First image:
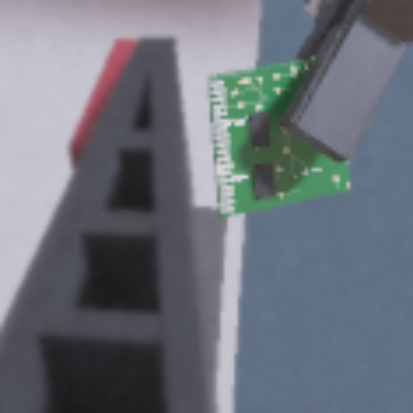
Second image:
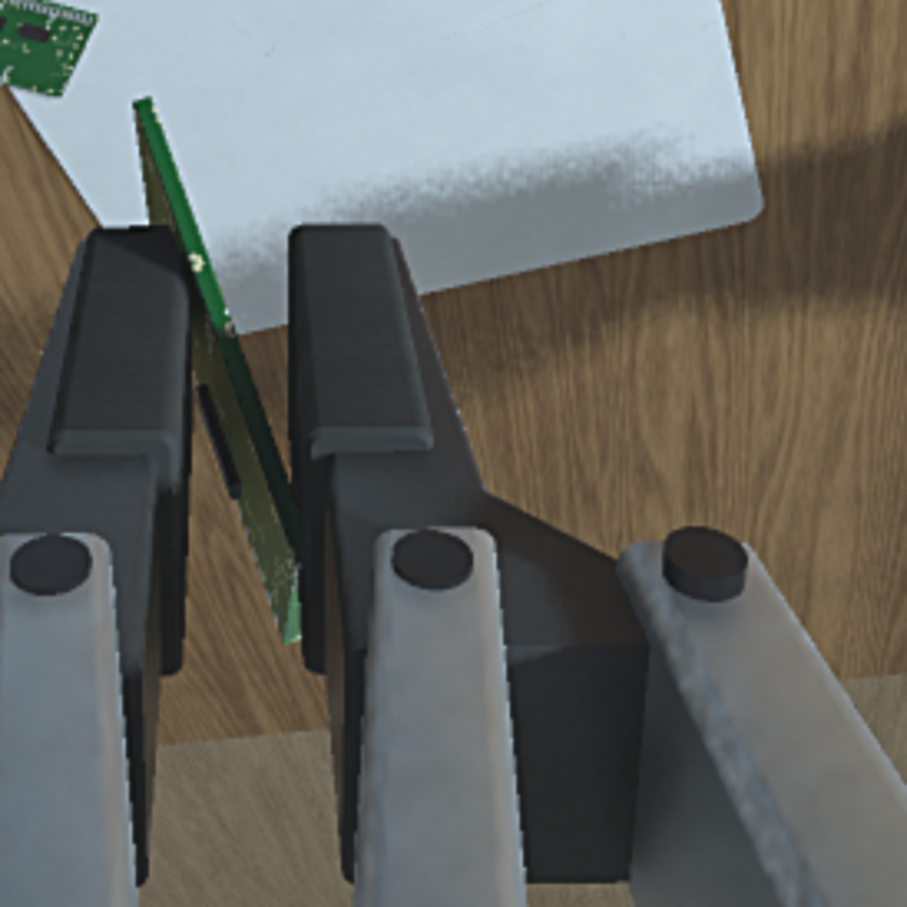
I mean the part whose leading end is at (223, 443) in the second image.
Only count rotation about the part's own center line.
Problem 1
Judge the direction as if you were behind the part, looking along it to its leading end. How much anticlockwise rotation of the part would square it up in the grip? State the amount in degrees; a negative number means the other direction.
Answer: -19

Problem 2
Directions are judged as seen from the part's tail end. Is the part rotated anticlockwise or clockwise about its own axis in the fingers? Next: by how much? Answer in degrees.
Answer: anticlockwise, 19°

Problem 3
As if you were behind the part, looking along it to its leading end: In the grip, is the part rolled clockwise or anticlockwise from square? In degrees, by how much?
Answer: anticlockwise, 19°
